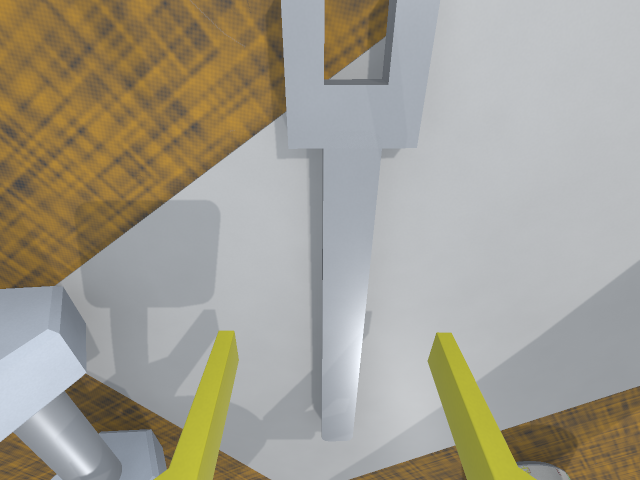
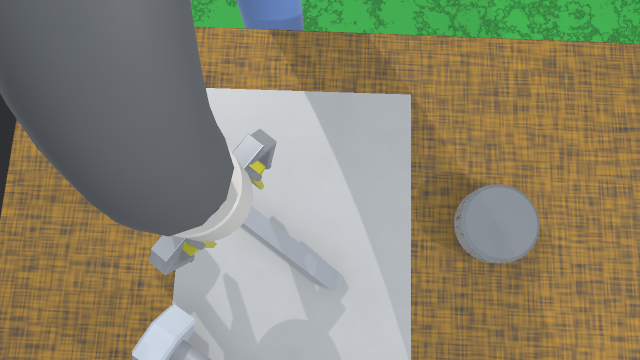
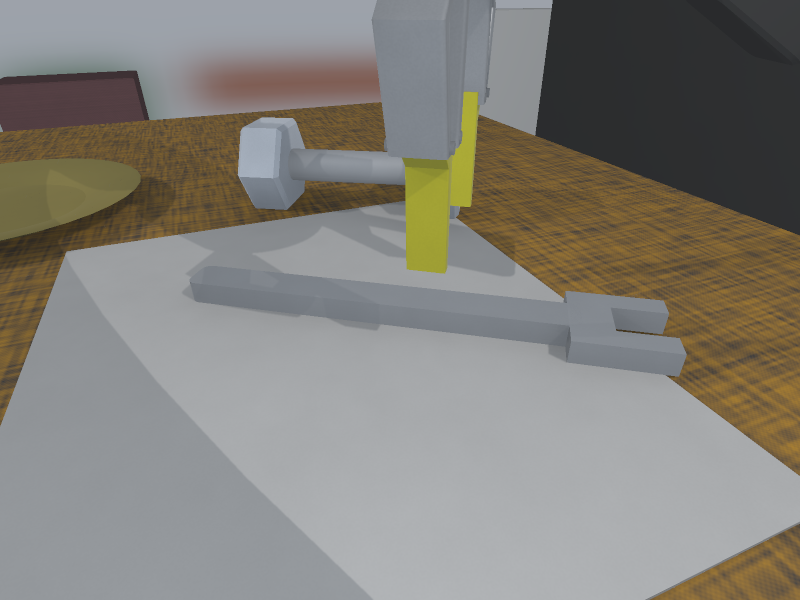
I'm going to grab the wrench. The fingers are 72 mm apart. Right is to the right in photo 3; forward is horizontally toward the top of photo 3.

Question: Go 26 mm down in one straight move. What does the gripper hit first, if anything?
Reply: Nothing
